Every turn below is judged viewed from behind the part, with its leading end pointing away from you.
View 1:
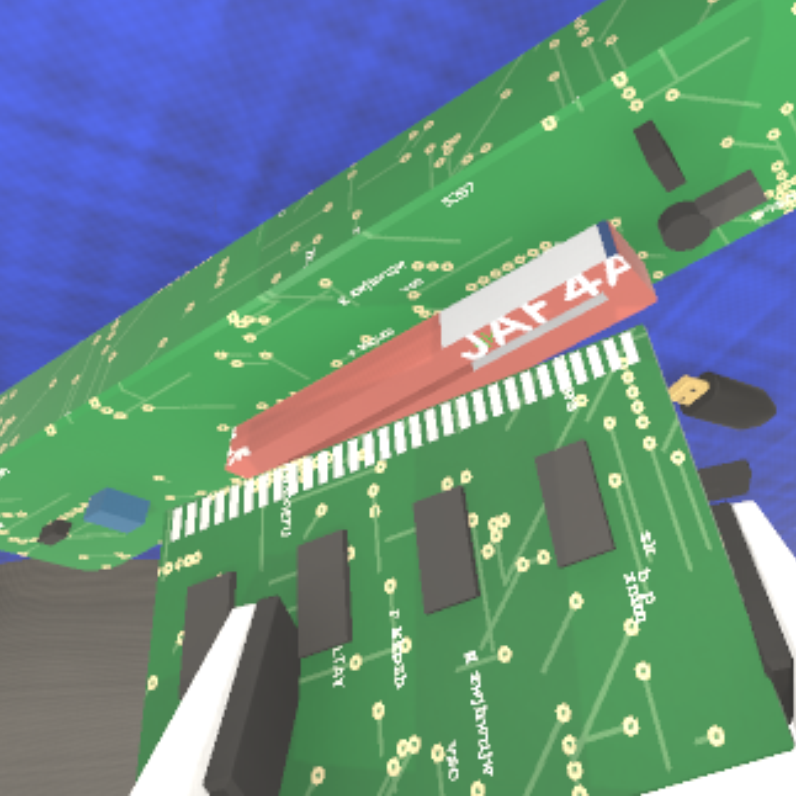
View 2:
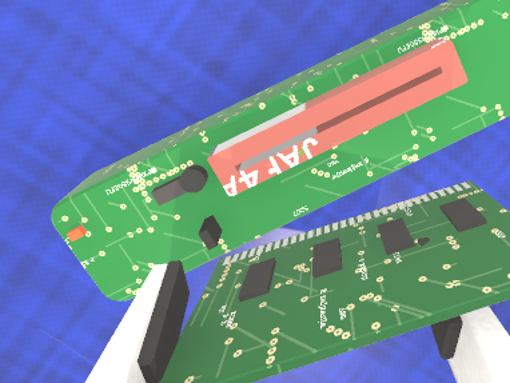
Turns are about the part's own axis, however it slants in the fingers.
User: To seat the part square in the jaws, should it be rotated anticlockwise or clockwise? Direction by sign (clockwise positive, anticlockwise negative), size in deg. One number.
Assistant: 14.4

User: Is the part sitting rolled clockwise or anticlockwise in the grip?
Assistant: Anticlockwise
